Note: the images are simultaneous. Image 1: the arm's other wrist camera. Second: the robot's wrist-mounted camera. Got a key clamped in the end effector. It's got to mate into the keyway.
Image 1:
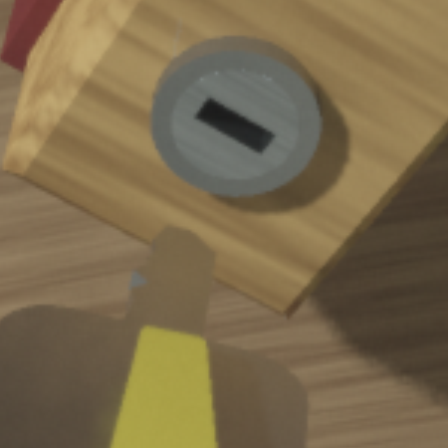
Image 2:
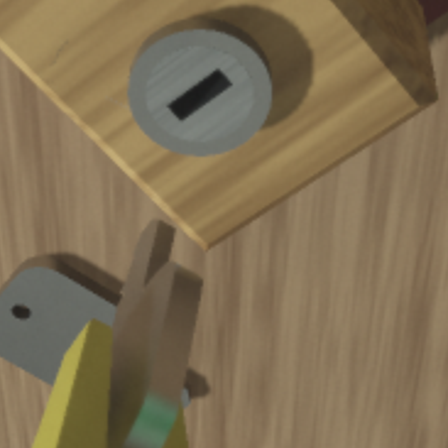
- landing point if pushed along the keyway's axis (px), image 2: [164, 118]
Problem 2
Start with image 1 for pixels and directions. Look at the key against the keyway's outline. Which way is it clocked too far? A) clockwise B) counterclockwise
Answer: B
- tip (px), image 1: [176, 237]
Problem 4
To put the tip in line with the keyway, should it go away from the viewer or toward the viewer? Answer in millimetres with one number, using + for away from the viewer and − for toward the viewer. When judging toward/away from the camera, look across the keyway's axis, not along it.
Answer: 3
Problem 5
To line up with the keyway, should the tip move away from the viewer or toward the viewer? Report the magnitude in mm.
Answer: away, 3 mm
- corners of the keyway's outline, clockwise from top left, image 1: [208, 96], [276, 134], [261, 154], [193, 117]
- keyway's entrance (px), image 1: [235, 126]
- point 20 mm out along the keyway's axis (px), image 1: [227, 235]
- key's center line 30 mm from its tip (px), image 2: [112, 404]
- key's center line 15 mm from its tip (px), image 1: [159, 323]
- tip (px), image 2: [154, 231]
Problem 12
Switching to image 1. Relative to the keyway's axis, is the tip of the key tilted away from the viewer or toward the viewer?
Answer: away
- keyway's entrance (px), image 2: [199, 95]
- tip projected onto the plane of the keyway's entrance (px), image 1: [191, 99]
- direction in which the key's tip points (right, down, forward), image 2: [0.15, -0.68, 0.72]
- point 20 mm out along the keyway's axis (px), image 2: [194, 183]
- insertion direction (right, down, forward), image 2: [0.06, -0.67, 0.74]
